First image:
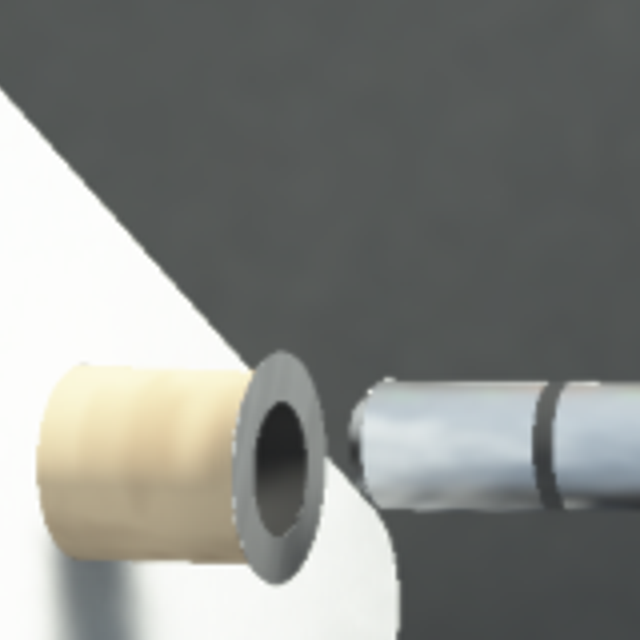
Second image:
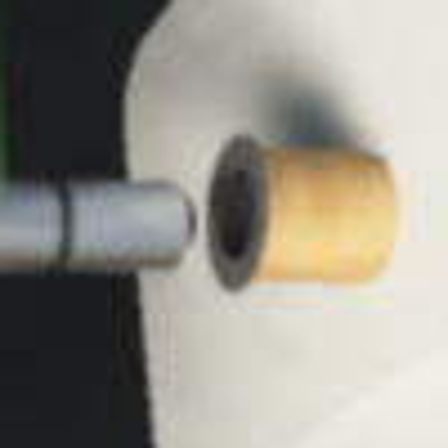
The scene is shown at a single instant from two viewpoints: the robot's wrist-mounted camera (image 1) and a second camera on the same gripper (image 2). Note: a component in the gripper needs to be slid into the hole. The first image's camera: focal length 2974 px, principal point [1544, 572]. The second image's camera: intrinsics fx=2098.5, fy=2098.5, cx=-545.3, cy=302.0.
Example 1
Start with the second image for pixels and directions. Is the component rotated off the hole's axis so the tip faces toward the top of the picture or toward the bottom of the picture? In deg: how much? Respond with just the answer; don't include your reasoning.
up, 2 deg
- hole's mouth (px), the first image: [280, 469]
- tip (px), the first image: [365, 444]
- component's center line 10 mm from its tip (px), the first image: [572, 446]
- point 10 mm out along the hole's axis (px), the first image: [486, 476]
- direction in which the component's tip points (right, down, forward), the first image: [-1.00, -0.01, -0.04]
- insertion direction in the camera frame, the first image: [-1.00, -0.04, -0.03]
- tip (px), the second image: [184, 227]
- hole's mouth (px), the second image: [236, 213]
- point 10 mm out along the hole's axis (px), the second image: [98, 208]
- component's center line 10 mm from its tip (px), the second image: [46, 225]
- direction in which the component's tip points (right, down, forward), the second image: [1.00, 0.01, 0.04]
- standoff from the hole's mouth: 4 mm
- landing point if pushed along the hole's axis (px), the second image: [240, 229]
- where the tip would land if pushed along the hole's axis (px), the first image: [282, 441]
